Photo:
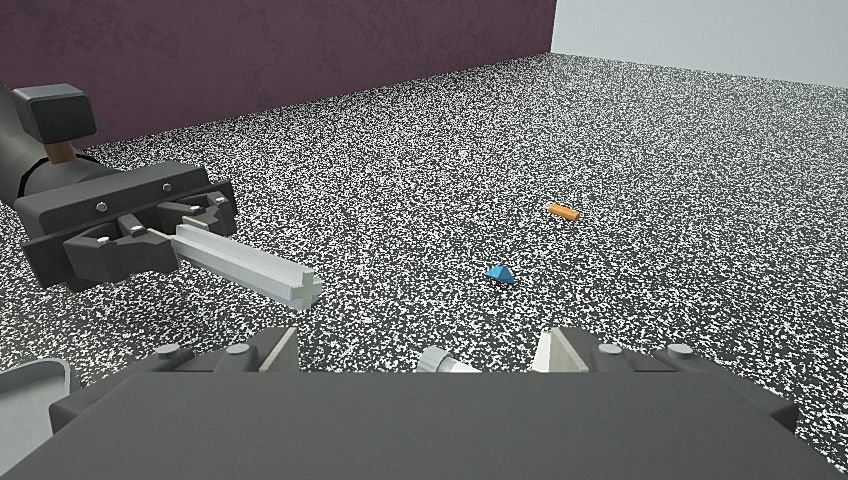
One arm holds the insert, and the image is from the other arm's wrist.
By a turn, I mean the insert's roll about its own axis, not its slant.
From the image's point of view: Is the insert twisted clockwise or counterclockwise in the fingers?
clockwise
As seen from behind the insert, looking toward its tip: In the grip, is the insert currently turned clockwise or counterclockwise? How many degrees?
19° counterclockwise
